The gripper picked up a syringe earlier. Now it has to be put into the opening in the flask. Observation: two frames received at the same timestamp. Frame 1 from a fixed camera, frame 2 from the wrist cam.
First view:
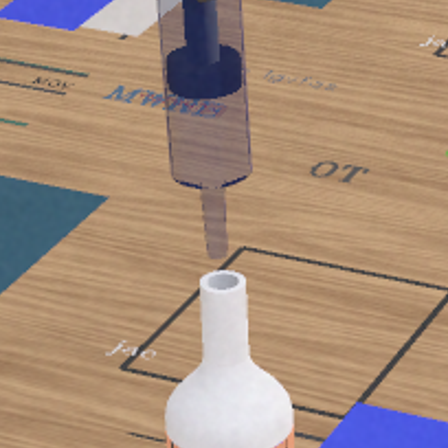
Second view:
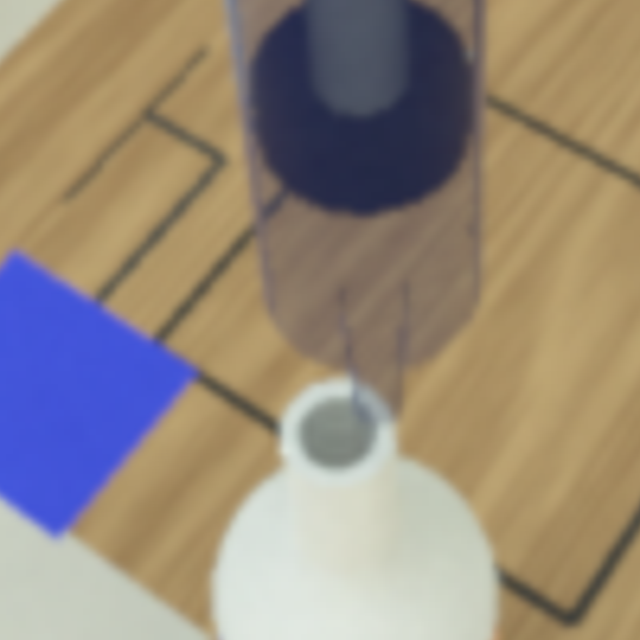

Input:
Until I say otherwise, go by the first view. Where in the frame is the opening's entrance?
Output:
(222, 281)
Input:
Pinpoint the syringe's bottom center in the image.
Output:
(217, 254)
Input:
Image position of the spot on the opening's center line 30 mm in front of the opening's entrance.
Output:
(216, 160)
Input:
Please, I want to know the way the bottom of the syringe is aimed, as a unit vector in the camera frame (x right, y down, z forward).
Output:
[0.02, 0.86, 0.50]
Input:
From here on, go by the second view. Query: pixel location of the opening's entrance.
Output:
(337, 432)
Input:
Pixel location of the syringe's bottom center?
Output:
(378, 403)
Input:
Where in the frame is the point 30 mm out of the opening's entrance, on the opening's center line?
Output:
(317, 257)
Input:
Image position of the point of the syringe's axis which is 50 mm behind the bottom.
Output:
(359, 53)
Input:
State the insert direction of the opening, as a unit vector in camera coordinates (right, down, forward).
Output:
[0.06, 0.67, 0.74]
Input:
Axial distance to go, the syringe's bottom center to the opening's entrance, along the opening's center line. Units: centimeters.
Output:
0.48 cm
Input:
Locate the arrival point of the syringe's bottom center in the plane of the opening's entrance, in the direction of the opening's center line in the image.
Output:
(380, 428)
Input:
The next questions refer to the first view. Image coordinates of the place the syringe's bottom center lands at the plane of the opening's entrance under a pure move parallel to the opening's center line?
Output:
(218, 273)
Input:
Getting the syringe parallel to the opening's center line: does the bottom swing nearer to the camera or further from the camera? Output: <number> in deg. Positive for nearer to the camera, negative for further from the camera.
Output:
0
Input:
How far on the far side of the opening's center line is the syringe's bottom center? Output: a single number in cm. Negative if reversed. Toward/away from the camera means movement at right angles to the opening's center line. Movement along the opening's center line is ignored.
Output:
+0.39
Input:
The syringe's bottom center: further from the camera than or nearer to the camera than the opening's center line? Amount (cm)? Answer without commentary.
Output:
further, 0.39 cm
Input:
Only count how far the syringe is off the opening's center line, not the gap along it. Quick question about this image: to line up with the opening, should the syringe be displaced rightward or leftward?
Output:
It should be displaced rightward.
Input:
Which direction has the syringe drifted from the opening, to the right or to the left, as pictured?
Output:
It has drifted to the left.
